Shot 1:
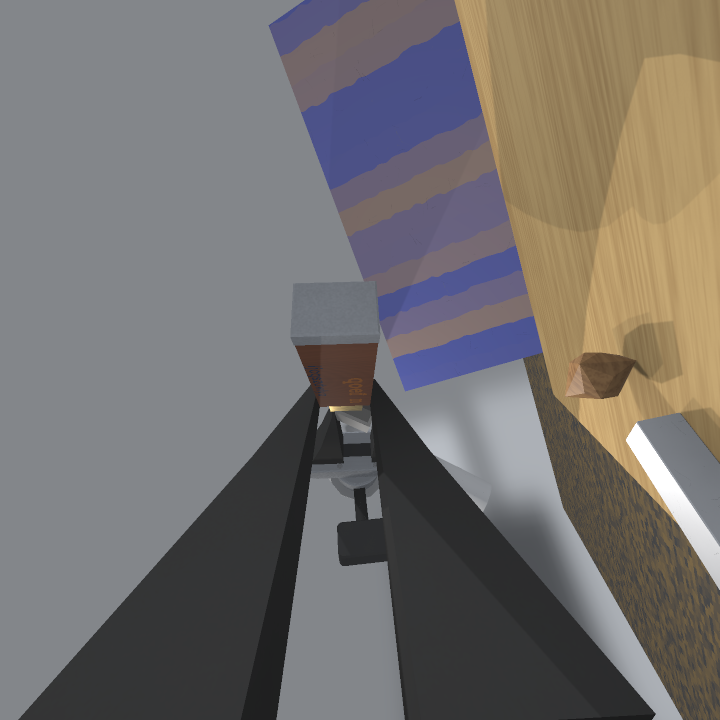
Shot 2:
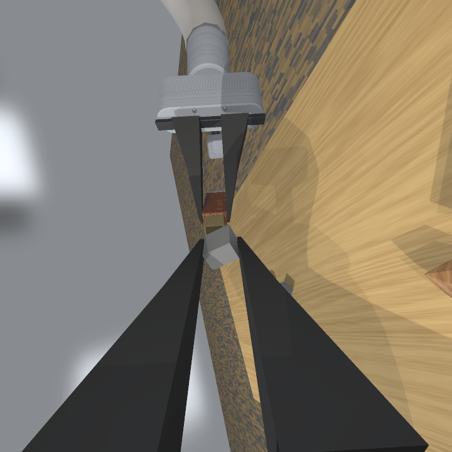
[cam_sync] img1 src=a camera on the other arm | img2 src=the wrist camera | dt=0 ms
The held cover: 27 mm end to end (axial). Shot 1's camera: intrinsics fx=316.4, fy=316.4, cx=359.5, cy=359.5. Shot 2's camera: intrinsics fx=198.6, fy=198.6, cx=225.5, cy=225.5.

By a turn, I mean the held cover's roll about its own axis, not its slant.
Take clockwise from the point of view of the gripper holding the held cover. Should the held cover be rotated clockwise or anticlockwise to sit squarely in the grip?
clockwise
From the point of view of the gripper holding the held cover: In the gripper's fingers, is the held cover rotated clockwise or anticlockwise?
anticlockwise
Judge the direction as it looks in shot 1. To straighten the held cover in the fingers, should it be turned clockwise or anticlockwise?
anticlockwise
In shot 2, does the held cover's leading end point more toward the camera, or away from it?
away
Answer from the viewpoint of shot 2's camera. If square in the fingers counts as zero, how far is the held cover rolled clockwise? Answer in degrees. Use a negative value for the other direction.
-25
